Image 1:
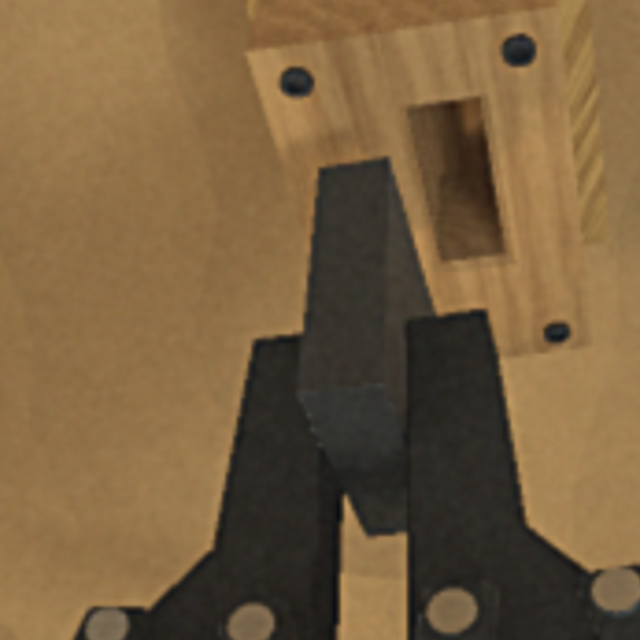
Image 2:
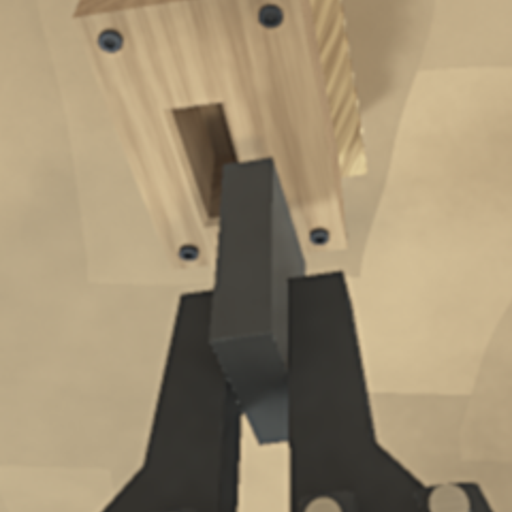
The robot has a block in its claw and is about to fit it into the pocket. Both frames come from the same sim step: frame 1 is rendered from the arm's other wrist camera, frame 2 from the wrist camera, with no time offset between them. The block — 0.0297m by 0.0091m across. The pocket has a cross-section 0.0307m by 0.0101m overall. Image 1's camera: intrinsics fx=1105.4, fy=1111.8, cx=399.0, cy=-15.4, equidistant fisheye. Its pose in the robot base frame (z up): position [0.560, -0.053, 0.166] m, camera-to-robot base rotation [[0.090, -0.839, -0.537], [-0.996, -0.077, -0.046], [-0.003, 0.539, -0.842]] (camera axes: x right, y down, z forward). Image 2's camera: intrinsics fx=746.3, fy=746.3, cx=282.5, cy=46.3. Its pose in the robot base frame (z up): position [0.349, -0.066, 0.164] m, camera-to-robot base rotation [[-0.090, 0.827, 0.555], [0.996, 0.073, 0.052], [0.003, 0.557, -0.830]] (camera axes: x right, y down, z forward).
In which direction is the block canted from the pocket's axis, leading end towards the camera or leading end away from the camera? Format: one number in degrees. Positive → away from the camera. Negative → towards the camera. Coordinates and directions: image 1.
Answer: 1

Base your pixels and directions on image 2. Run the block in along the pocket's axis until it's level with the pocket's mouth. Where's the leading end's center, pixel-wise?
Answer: (267, 172)

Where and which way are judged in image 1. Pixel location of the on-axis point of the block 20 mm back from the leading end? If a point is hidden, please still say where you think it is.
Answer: (377, 361)

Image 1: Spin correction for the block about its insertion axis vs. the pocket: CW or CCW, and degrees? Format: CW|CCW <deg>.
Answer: CW 2

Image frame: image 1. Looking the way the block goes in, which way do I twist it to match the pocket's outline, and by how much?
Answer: Clockwise, 2°

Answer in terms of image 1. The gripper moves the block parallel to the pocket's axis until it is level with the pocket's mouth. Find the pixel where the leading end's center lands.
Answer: (382, 184)

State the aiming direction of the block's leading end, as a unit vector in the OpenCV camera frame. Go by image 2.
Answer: [-0.01, -0.57, 0.82]

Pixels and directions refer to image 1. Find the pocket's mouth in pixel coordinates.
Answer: (459, 191)

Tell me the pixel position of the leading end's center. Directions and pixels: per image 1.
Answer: (380, 244)

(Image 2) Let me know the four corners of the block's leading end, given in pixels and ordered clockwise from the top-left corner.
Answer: (223, 164), (272, 155), (305, 261), (261, 268)

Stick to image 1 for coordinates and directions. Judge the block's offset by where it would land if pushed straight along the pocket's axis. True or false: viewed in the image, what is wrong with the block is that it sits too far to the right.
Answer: False

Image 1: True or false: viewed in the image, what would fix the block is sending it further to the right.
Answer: True

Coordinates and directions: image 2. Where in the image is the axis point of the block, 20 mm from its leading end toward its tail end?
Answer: (265, 305)

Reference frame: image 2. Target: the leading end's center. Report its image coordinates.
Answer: (267, 215)

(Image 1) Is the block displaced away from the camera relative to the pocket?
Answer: No

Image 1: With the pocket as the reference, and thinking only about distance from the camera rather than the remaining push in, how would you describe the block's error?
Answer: Closer to the camera than the target

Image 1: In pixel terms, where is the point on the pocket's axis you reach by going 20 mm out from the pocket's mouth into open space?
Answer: (465, 297)

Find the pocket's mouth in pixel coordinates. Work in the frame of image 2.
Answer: (214, 168)

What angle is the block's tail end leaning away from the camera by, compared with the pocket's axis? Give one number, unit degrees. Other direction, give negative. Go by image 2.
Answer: 1
